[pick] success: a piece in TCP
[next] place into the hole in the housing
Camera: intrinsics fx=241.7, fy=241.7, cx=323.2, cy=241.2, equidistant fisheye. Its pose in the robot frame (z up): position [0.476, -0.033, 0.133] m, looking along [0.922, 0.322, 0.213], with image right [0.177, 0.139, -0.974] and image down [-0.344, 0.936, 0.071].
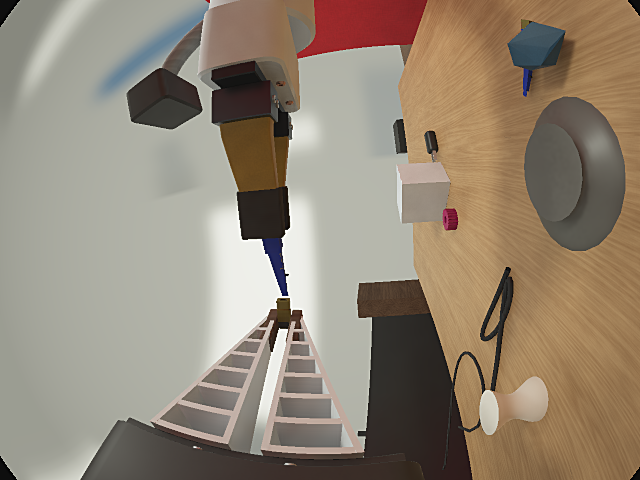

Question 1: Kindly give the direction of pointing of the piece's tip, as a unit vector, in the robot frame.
[0.12, 0.99, 0.05]

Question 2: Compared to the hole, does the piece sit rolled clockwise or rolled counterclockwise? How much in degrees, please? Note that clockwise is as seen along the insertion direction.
Unclear from this view: somewhere between 12 deg clockwise and 56 deg counterclockwise. I'd look again from closer, or from another side.

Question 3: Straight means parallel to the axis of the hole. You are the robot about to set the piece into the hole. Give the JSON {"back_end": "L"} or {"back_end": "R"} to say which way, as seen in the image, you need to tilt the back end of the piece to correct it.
{"back_end": "R"}

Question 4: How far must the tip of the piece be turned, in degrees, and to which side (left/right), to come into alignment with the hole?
8 degrees, left

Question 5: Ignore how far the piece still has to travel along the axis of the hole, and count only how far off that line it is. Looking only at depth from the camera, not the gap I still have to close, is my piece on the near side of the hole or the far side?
It's on the far side.

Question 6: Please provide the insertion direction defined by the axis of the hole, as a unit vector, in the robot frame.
[-0.10, 0.99, 0.12]

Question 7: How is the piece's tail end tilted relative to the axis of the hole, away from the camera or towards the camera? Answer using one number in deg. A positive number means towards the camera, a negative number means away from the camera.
+10

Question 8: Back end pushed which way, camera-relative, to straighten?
Away from the camera.

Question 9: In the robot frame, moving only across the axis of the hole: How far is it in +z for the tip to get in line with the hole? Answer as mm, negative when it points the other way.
+0.8

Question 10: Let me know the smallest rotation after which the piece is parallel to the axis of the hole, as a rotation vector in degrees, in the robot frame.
[4, -1, 12]
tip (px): (285,295)
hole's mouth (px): (283,299)
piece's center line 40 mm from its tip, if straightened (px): (282,240)
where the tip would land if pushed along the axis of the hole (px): (285,297)
